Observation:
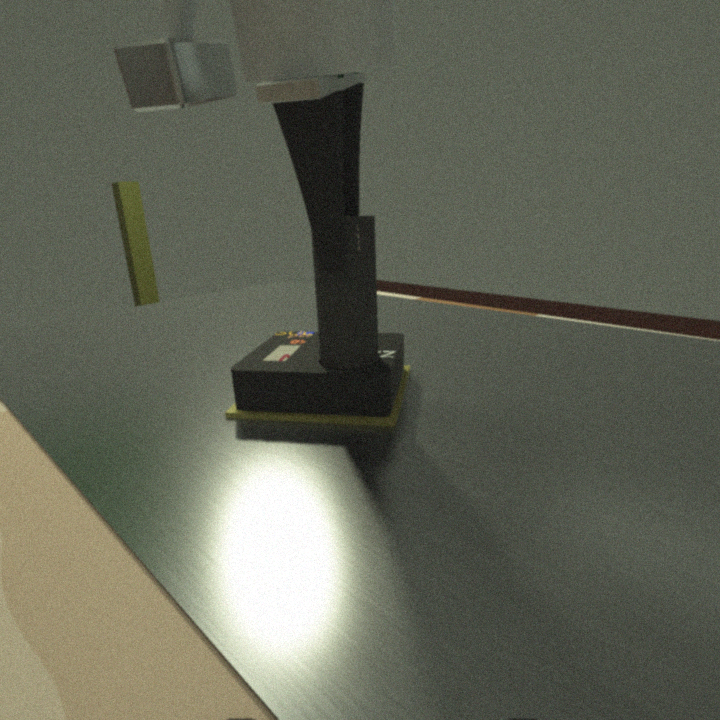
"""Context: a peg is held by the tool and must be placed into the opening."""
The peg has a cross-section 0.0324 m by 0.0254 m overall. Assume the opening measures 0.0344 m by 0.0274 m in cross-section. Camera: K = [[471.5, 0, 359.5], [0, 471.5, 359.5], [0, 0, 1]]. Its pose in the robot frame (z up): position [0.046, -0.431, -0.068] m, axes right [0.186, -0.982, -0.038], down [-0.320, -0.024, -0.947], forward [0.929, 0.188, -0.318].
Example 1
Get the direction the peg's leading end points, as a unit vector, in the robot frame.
[0.00, 0.00, -1.00]

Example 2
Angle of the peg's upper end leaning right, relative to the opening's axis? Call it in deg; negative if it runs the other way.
0

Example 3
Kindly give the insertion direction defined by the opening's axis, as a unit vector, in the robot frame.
[0.00, 0.00, -1.00]

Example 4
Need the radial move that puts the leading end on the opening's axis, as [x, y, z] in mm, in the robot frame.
[0.0, 0.1, 0.0]

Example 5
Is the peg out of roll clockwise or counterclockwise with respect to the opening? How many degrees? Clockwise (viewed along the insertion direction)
0 degrees

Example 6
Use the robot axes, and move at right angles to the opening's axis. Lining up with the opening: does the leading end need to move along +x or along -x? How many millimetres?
0 mm
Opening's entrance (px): (349, 359)
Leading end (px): (349, 359)
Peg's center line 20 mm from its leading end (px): (347, 324)
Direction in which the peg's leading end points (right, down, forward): [0.04, 0.95, 0.32]

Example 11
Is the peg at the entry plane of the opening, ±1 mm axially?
Yes
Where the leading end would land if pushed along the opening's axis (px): (349, 359)
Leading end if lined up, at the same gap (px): (349, 359)
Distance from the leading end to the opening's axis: 0 mm
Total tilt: 0 degrees
